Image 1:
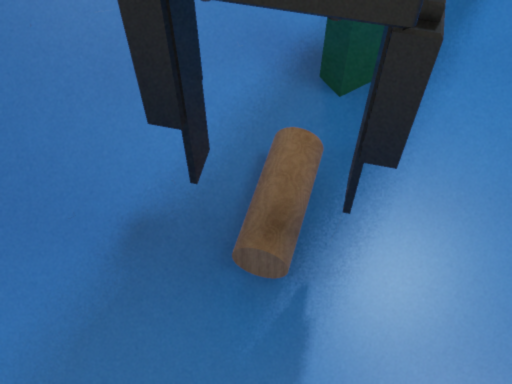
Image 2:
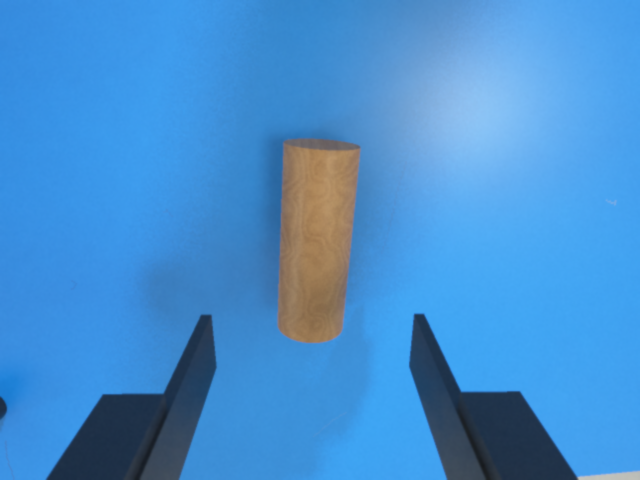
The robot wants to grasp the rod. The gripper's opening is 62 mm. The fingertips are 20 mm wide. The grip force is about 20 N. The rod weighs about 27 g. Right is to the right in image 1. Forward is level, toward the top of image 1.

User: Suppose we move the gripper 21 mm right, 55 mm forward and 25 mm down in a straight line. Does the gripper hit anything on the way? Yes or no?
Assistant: No
